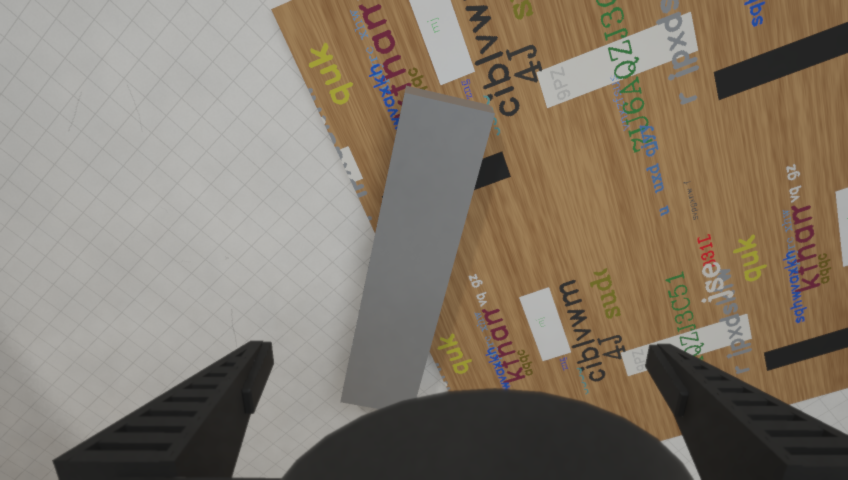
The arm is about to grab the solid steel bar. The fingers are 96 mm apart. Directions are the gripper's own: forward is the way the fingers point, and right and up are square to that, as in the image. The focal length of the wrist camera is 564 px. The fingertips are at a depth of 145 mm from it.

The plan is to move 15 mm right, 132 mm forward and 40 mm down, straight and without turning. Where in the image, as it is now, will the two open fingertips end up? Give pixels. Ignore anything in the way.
(375, 264) and (567, 265)

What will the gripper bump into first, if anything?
Nothing

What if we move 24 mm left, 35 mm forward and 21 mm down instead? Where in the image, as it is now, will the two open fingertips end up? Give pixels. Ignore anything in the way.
(233, 342) and (526, 344)

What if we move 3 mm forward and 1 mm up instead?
(276, 341) and (642, 344)

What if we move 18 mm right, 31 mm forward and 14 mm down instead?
(358, 333) and (661, 335)
